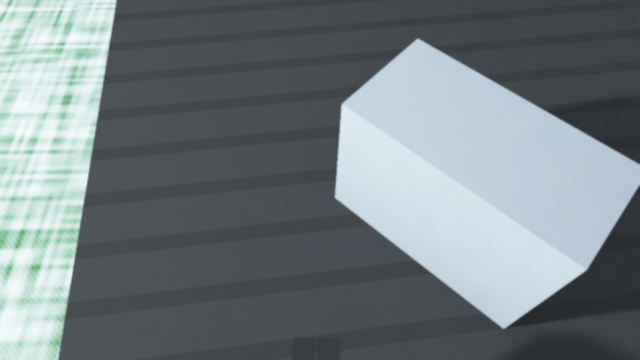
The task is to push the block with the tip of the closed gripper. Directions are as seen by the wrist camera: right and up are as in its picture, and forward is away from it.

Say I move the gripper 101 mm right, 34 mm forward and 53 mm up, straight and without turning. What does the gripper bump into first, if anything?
The block

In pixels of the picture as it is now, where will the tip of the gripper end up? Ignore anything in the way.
(622, 156)

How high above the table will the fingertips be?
40 mm
